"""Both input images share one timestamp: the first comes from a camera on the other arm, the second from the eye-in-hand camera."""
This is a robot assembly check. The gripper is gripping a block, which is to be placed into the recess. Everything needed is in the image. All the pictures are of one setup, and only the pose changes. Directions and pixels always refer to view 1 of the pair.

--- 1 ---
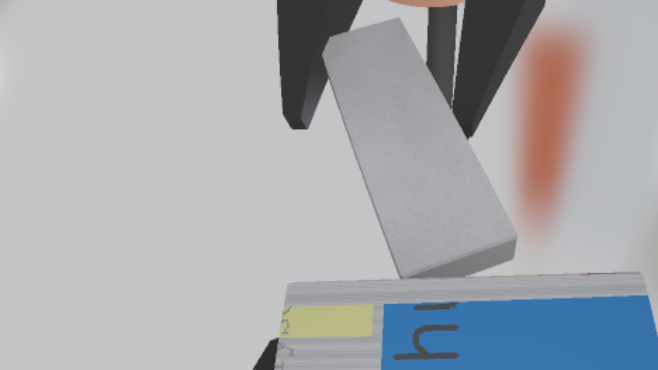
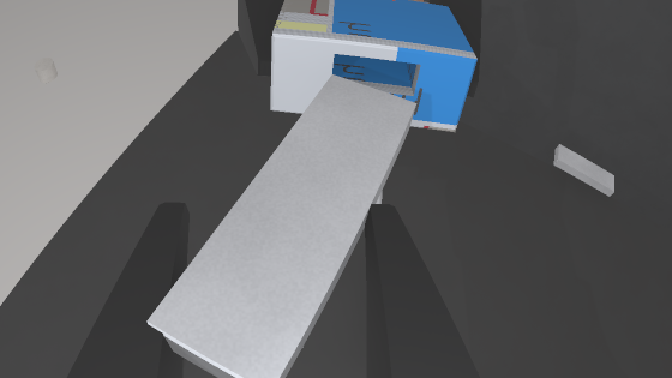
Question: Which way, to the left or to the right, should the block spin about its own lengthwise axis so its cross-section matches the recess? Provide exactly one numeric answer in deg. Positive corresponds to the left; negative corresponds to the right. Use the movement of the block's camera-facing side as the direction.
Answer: -1

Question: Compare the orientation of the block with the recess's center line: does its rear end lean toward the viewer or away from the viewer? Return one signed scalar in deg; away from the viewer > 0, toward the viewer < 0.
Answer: -7

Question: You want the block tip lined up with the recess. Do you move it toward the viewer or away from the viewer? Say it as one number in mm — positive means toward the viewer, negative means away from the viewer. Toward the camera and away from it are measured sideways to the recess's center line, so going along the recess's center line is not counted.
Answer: -2.3

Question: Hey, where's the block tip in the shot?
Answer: [461, 268]

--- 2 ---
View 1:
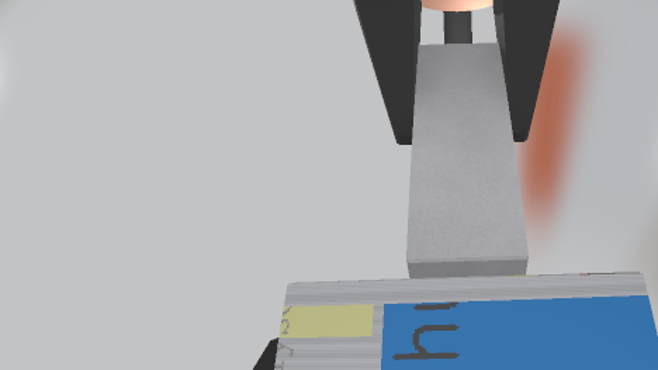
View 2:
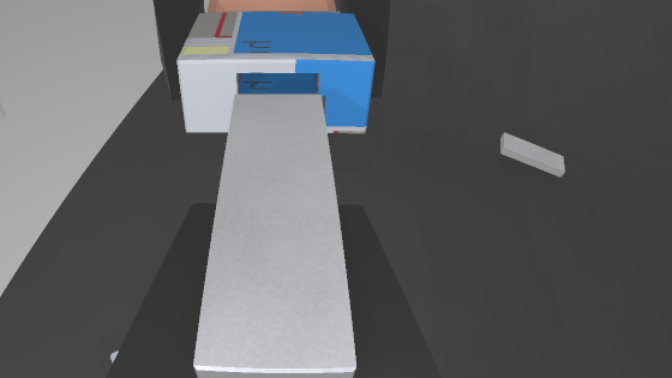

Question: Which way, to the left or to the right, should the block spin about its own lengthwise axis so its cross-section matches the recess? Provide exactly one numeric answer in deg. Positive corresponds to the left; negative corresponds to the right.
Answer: 0

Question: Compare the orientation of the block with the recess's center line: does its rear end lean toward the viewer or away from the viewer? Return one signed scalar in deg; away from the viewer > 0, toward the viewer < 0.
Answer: 0

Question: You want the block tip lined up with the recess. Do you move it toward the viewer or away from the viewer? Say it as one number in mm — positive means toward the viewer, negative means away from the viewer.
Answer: 0.0

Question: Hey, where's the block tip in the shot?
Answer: [467, 273]

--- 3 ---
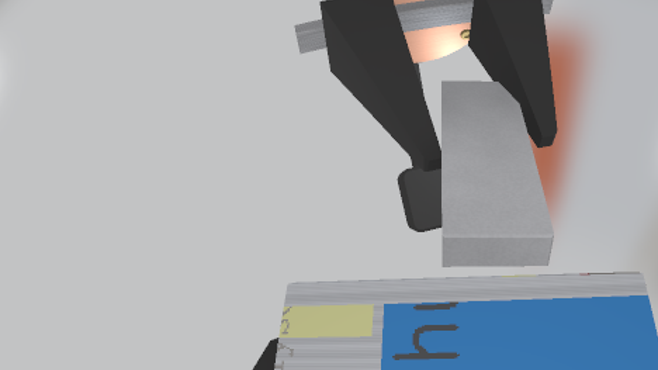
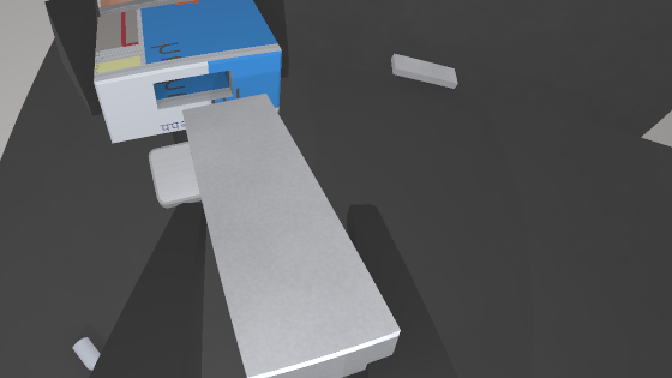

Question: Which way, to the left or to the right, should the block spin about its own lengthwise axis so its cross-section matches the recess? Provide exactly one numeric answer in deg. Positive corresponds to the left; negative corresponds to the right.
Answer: +2

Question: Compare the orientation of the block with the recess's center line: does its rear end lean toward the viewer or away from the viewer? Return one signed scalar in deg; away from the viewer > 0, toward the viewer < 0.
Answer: +11

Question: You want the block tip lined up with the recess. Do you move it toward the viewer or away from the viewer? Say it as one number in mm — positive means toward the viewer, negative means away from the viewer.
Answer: +4.6

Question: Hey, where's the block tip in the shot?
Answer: [497, 252]

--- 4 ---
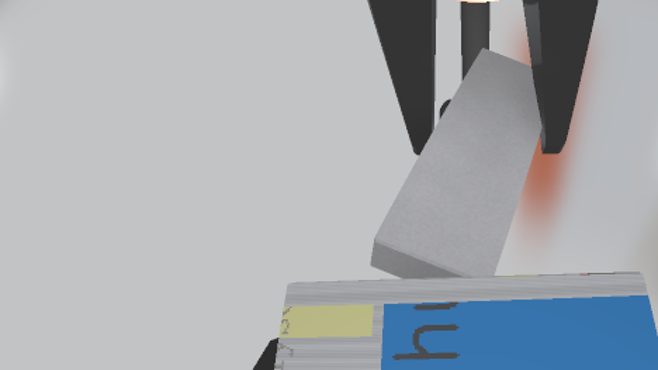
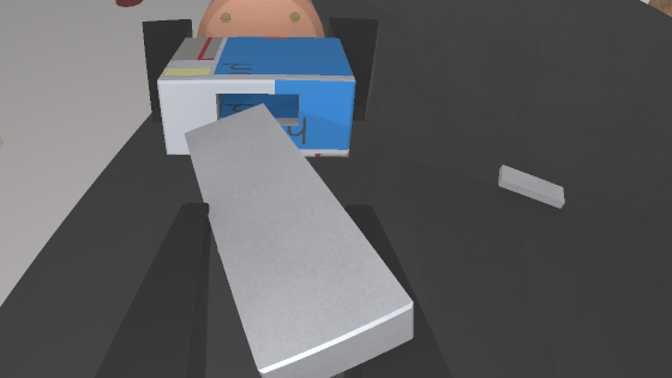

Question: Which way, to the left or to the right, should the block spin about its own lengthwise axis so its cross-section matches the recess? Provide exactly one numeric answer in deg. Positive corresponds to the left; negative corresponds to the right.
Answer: +14

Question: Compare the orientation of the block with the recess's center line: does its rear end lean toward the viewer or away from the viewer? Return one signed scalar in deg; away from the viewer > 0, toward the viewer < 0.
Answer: +3

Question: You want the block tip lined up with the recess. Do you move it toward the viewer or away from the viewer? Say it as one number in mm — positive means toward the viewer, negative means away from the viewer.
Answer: -2.3

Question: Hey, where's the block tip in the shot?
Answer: [427, 276]

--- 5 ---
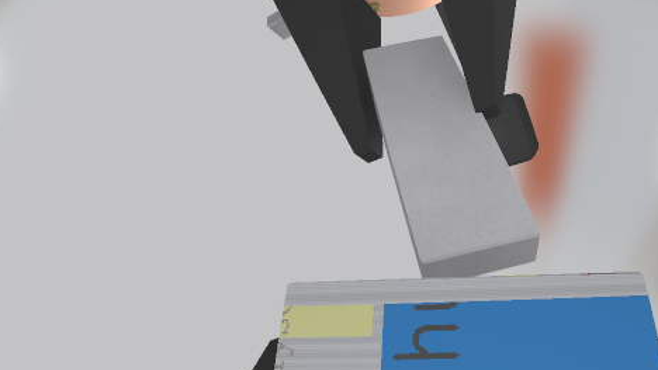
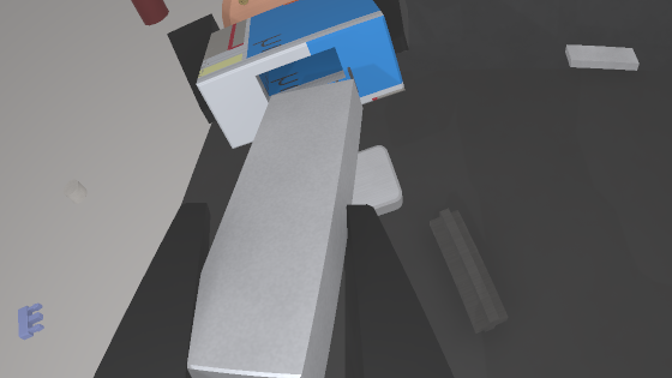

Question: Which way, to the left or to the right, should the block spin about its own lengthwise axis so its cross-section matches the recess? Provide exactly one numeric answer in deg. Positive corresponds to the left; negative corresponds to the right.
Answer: -1

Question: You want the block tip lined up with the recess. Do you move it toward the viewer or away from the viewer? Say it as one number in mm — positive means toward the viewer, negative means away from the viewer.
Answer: -3.1

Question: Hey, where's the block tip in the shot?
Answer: [482, 262]

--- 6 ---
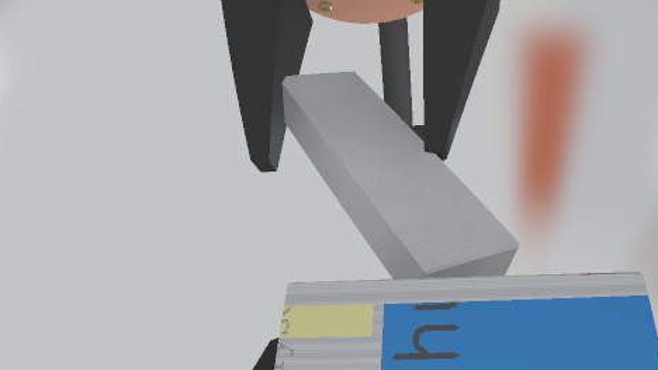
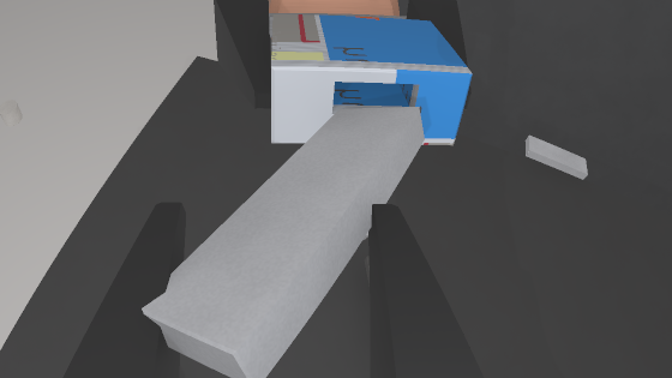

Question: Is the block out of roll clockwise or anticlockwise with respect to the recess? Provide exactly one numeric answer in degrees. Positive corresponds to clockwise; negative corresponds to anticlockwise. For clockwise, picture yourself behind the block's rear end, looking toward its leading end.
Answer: -21

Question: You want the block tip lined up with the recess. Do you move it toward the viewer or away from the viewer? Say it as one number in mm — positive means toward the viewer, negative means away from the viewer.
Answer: -2.1

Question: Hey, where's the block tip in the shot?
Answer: [469, 275]
